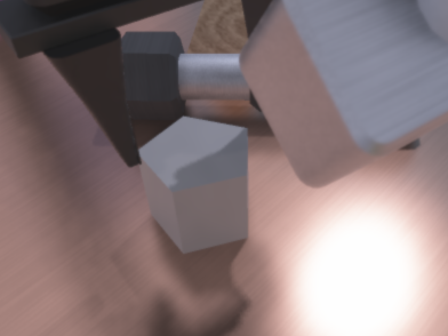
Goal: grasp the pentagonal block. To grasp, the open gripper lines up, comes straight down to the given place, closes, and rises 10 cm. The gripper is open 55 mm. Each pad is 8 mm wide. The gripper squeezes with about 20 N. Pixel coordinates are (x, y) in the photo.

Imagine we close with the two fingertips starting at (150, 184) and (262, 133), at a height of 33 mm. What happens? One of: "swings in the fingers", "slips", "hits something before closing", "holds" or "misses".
holds
